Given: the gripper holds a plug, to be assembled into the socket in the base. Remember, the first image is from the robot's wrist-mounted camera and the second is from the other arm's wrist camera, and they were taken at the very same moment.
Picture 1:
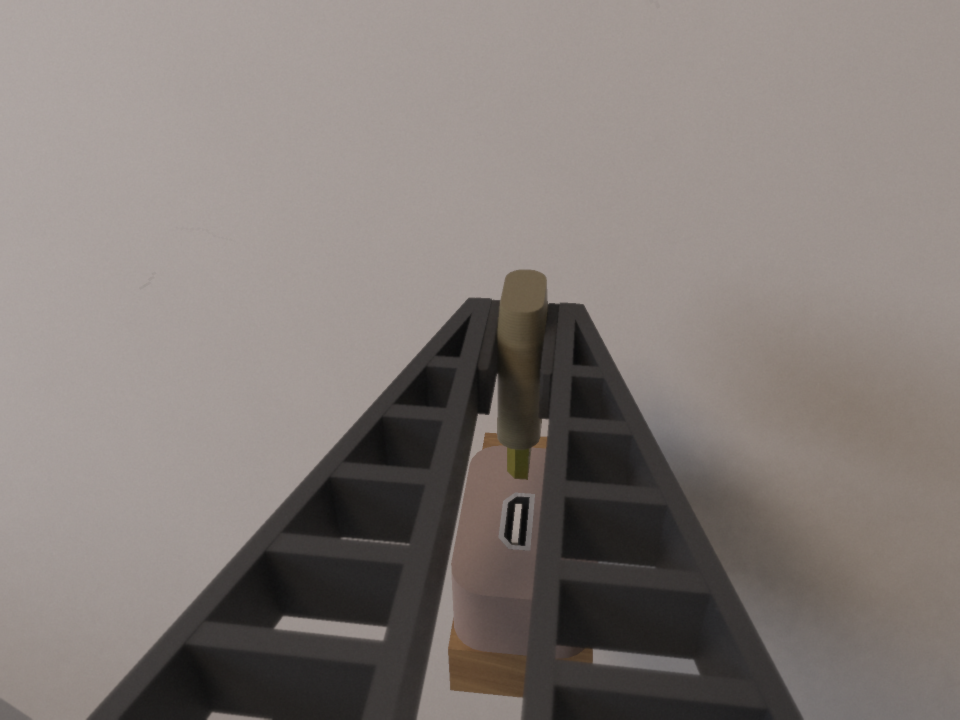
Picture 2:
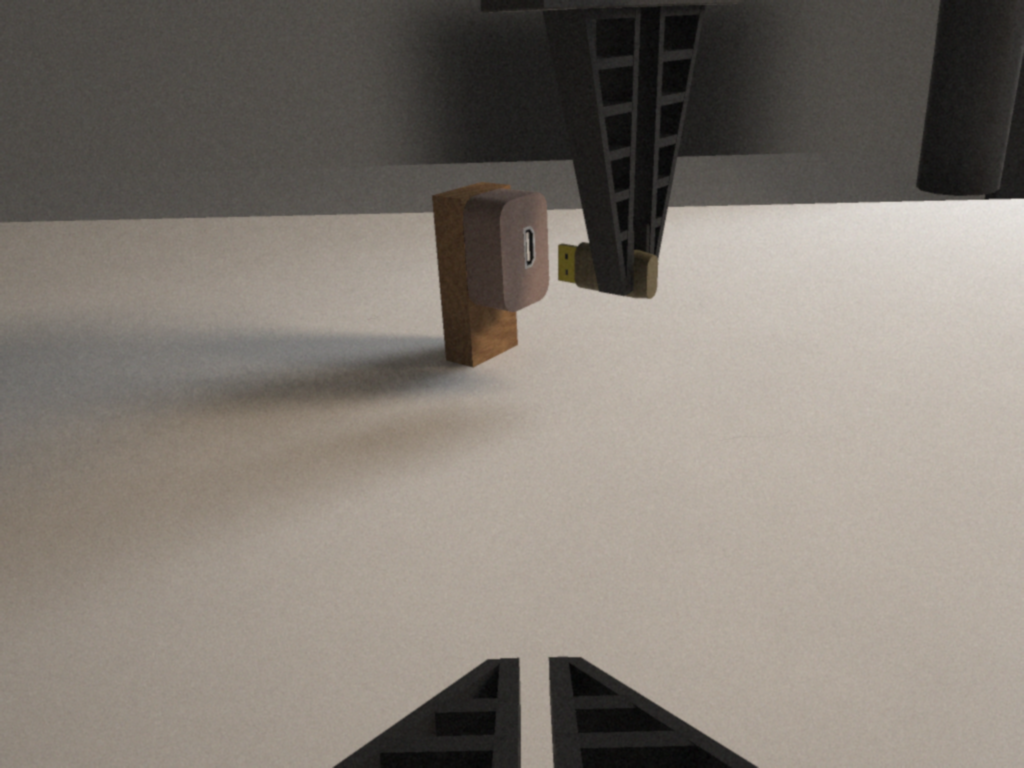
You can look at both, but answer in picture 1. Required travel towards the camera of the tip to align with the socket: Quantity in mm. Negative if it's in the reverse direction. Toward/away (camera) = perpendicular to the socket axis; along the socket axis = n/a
3.8
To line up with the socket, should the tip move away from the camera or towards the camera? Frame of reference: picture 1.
Towards
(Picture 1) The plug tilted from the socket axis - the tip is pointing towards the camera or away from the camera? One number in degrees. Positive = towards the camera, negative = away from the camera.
1
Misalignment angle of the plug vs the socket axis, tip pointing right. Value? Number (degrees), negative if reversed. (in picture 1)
0
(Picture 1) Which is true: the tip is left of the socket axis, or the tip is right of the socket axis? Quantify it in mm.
0.3 mm right
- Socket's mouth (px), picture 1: (516, 520)
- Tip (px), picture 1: (519, 456)
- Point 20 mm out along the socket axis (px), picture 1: (518, 451)
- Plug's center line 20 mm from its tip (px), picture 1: (521, 379)
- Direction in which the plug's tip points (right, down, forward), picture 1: [0.01, 0.82, 0.57]
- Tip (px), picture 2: (560, 261)
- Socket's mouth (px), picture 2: (529, 246)
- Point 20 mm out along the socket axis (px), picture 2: (571, 253)
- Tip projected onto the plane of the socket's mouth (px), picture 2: (529, 256)
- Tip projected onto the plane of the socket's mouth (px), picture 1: (518, 507)
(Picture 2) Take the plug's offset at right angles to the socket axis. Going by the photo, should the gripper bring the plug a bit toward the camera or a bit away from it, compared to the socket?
A bit toward the camera, 1.1 mm.
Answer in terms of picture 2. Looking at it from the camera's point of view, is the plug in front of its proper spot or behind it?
behind
